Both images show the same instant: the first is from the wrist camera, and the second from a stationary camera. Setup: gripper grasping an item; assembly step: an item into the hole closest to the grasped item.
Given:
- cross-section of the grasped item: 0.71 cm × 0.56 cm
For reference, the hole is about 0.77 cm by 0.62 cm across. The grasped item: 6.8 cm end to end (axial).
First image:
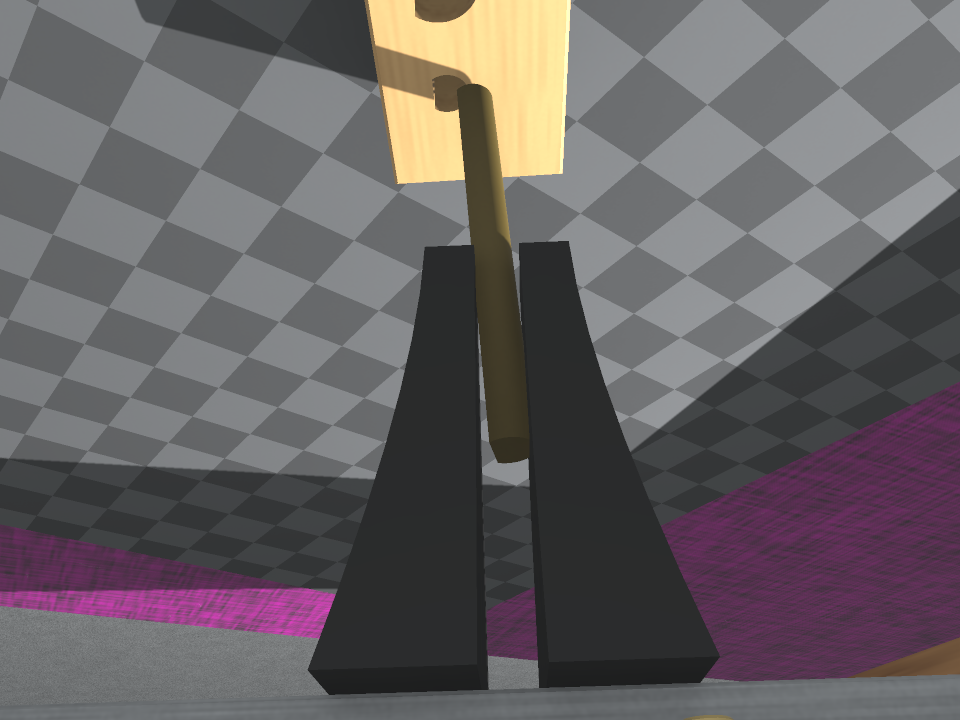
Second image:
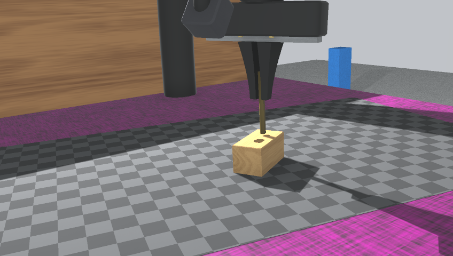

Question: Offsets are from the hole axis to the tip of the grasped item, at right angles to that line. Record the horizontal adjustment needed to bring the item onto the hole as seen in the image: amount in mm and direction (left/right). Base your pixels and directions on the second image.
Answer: 3.9 mm right
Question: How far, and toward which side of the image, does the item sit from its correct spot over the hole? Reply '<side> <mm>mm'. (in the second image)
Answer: left 3.9mm
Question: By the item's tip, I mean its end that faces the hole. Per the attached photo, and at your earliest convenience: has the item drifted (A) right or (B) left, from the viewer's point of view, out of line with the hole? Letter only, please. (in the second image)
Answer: B
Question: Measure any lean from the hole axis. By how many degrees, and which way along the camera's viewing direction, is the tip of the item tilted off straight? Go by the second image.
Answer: 2° toward the camera
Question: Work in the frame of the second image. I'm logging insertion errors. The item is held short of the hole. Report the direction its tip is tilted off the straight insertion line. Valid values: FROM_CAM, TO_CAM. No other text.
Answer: TO_CAM
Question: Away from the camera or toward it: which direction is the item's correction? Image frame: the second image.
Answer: Toward the camera.
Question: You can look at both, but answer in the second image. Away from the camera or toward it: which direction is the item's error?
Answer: Away from the camera.
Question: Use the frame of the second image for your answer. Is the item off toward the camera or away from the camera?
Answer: away from the camera
